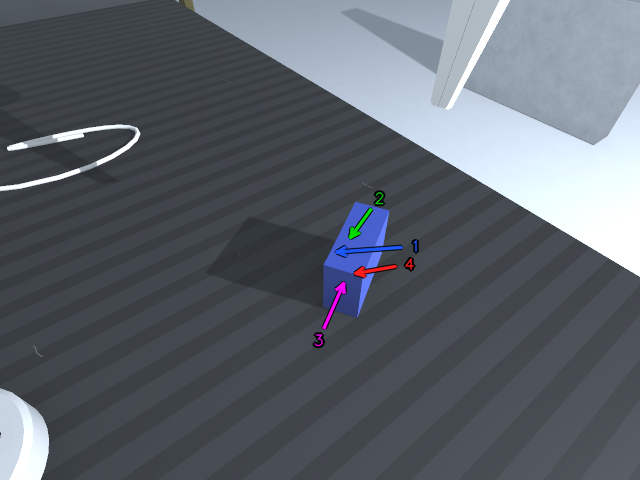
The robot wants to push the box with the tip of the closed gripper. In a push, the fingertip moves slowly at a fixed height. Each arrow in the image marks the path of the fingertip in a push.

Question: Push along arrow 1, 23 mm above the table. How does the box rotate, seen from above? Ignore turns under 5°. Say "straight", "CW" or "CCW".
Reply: CCW
